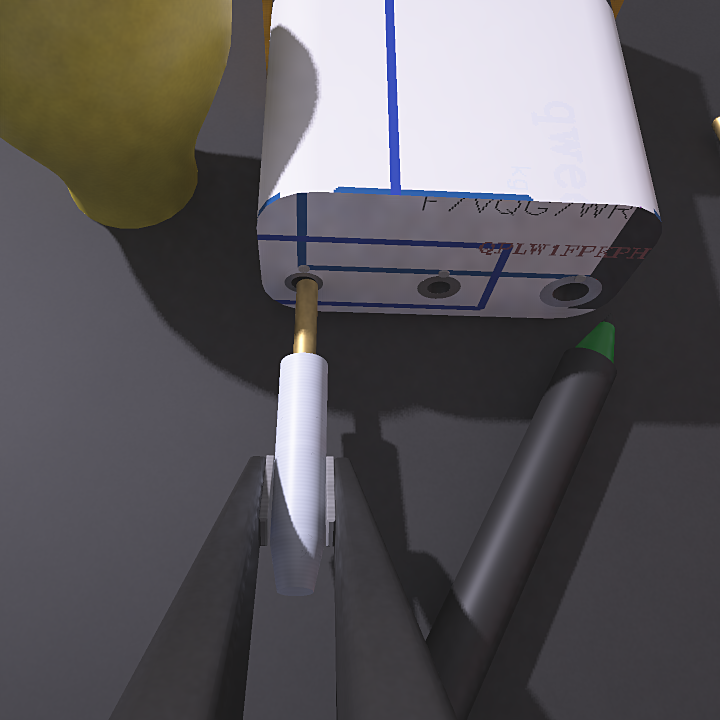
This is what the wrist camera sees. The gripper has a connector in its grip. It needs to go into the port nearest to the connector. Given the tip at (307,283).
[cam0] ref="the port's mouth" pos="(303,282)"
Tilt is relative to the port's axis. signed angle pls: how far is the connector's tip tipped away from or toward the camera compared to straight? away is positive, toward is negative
+6.5°
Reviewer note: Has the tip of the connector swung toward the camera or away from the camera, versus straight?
The tip has swung 6.5° away from the camera.
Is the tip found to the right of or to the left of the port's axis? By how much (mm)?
Right, 0.7 mm
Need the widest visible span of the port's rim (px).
25 px
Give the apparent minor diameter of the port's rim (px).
13 px
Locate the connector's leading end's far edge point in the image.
(307,287)
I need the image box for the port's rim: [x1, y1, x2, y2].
[291, 276, 316, 289]
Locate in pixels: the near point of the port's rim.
(304,276)
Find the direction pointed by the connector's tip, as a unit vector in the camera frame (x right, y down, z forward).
[-0.01, -0.85, 0.53]
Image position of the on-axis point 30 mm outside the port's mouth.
(298,434)
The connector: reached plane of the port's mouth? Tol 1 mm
Yes
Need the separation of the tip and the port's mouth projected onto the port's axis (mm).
0.3 mm
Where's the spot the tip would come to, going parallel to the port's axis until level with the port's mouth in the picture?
(307,281)
